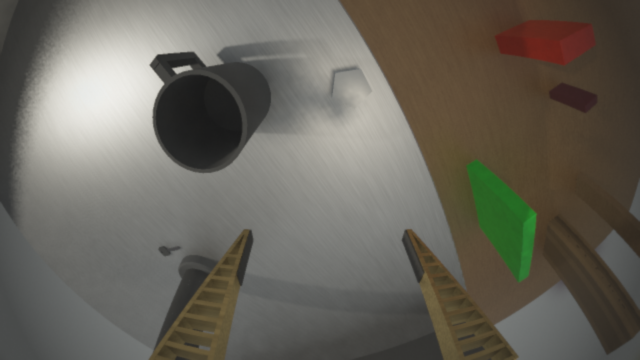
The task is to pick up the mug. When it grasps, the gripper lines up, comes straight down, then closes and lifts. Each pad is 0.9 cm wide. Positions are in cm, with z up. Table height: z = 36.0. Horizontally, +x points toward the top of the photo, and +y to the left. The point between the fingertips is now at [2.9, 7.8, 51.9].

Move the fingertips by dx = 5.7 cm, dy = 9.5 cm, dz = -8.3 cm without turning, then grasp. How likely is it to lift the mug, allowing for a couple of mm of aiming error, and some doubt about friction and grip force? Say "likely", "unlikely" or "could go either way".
likely
